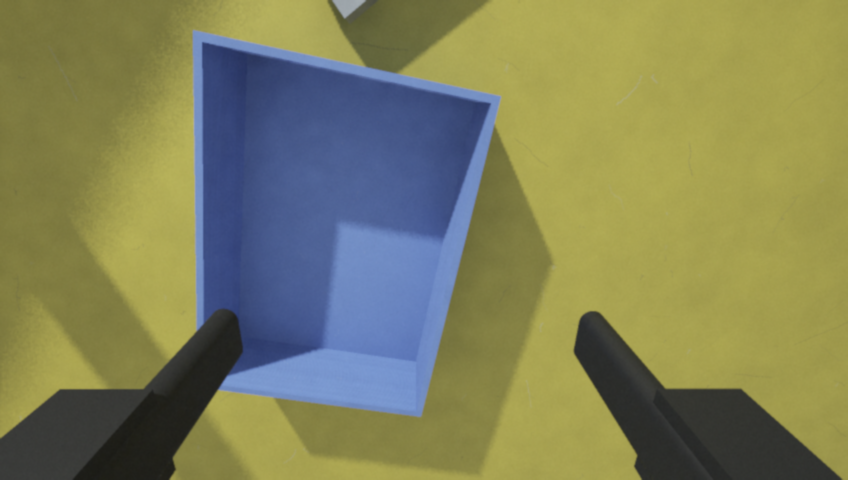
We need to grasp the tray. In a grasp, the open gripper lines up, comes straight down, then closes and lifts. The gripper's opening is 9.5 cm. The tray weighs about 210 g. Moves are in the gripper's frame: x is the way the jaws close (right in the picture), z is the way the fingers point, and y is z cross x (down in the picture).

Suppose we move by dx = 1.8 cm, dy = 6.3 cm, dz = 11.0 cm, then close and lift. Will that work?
No
